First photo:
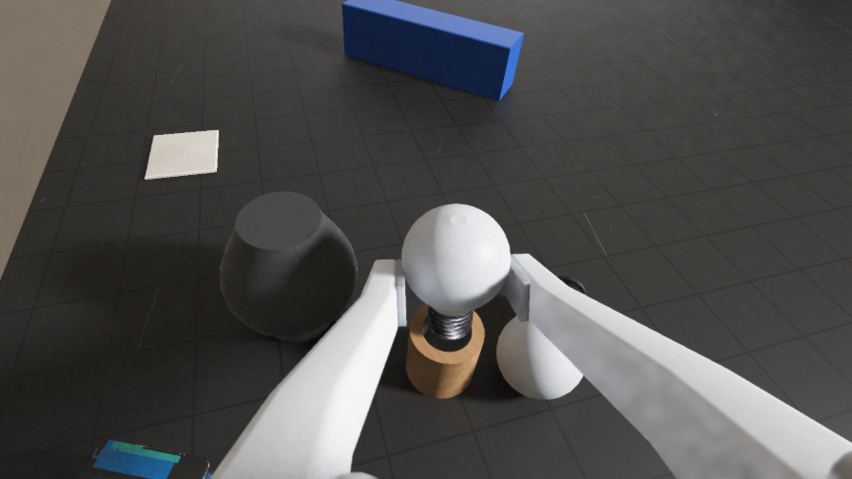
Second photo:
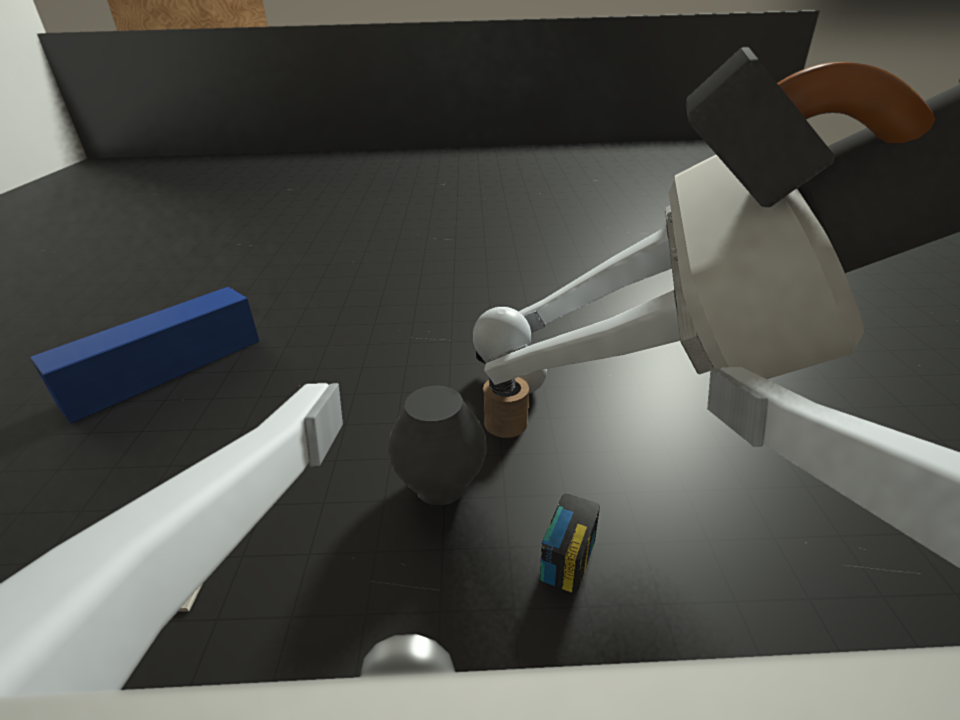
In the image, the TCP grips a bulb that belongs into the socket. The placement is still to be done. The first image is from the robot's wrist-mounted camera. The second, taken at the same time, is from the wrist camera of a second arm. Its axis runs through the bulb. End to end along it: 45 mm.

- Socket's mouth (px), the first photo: (447, 329)
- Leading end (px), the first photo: (449, 322)
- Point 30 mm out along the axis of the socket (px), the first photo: (460, 267)
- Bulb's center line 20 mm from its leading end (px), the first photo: (453, 283)
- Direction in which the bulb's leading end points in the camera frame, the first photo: [0.01, 0.67, 0.74]
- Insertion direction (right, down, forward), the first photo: [-0.06, 0.68, 0.73]
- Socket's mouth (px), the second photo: (506, 387)
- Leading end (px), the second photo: (502, 385)
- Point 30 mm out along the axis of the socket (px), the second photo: (506, 337)
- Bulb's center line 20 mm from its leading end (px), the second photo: (501, 354)
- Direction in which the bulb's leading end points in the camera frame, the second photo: [0.03, 0.79, 0.61]
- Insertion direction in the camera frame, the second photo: [0.02, 0.84, 0.55]
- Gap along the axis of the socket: 1 mm
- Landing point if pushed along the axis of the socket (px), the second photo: (502, 386)
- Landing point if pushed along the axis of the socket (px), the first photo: (449, 323)
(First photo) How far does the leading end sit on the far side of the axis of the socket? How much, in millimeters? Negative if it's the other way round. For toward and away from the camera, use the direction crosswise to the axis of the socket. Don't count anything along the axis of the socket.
2
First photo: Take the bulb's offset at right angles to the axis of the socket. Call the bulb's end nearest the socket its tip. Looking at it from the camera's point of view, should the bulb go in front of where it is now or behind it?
front
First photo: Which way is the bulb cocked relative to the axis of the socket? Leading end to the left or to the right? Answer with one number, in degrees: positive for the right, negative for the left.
4
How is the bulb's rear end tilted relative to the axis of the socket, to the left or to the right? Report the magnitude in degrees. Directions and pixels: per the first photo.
4 degrees left
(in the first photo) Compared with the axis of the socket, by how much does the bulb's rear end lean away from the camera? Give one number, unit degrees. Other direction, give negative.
-2
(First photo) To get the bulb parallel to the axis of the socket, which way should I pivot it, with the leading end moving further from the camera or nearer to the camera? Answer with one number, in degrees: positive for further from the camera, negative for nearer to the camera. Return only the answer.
-2
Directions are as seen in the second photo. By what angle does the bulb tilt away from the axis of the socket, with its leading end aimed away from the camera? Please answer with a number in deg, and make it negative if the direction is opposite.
4
